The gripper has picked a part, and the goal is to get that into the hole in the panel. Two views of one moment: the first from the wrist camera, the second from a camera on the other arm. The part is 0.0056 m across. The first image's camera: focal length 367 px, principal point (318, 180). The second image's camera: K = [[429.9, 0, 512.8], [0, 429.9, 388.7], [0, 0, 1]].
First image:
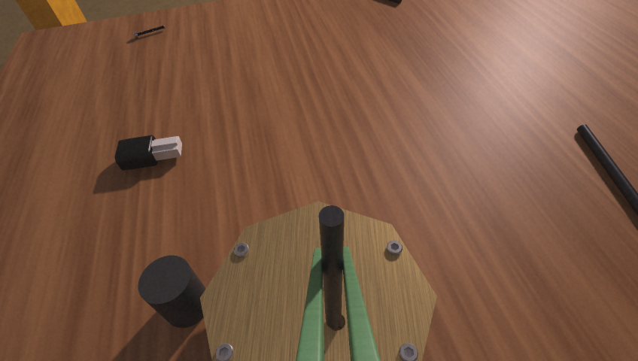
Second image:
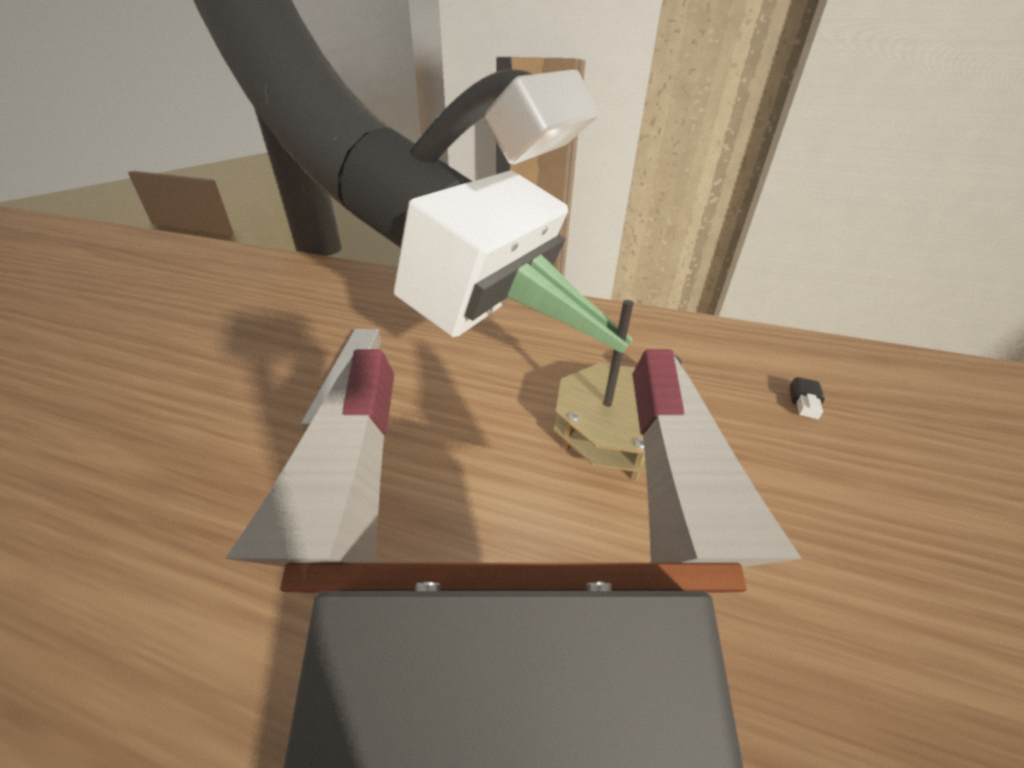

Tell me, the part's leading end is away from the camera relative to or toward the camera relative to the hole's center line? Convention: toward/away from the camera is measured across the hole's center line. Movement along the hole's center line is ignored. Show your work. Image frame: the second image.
The second image: lower end at (608, 400), hole at (607, 403)
The first image: lower end at (333, 320), hole at (336, 321)
Let g be the gap along the axis, d the offset away from the second image's camera, and s the offset to the right in the second image
s ≈ 0.3 mm
In the second image it looks 1.9 mm out along the axis: 0.8 g + 0.6 d = 1.9
In the first image it looks -1.1 mm across the axis (right is positive): -0.97 d - 0.25 s = -1.1
Solving: g = 1.6 mm, d = 1.1 mm
Answer: away

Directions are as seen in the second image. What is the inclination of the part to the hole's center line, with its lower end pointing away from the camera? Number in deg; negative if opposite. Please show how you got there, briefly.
Lower end at (608, 400)
50 mm back along its center line: (622, 328)
If it were straight, that would be at (622, 328)
The difference has a component of 0.8 px toward the camera
At about 0.86 px/mm, that's 0.8 / 0.86 = 0.9 mm
Its top leans asin(0.9 / 50) = 1° that way, so its lower end points away from the camera
Answer: 1

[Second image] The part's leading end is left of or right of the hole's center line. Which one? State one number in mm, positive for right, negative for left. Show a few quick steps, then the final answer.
Lower end at (608, 400), hole at (607, 403)
Gap along the axis ≈ 1.6 mm
Pushed straight in, it lands at (607, 402)
Its miss has a component of 0.4 px right
Scale that way ≈ 1.67 px/mm
Offset = 0.4 / 1.67 = 0.2 mm
Answer: 0.2

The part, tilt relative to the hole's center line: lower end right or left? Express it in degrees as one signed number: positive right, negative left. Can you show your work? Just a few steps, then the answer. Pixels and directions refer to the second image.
Lower end at (608, 400)
50 mm back along its center line: (622, 328)
If it were straight, that would be at (622, 328)
The difference has a component of 0.4 px right
At about 1.9 px/mm, that's 0.4 / 1.9 = 0.2 mm
Its top leans asin(0.2 / 50) = 0° that way
Answer: 0
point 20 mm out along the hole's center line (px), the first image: (335, 300)
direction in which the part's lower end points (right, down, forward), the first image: [0.04, 0.64, 0.77]
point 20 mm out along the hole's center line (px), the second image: (612, 376)
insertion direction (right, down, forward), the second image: [-0.02, 0.80, 0.60]
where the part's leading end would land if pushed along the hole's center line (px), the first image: (333, 321)

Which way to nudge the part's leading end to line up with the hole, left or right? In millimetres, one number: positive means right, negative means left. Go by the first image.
1.1

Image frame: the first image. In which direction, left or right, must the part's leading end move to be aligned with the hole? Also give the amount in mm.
1.1 mm right
